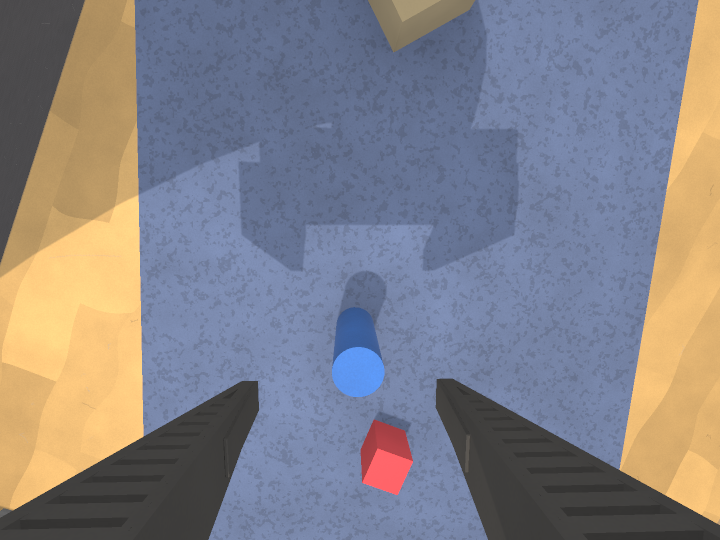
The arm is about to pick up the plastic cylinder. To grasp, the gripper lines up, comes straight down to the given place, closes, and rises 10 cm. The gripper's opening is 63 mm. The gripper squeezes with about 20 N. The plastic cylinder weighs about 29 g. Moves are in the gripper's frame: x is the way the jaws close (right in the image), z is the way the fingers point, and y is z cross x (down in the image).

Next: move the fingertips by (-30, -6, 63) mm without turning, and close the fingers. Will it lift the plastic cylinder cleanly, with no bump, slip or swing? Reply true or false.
false
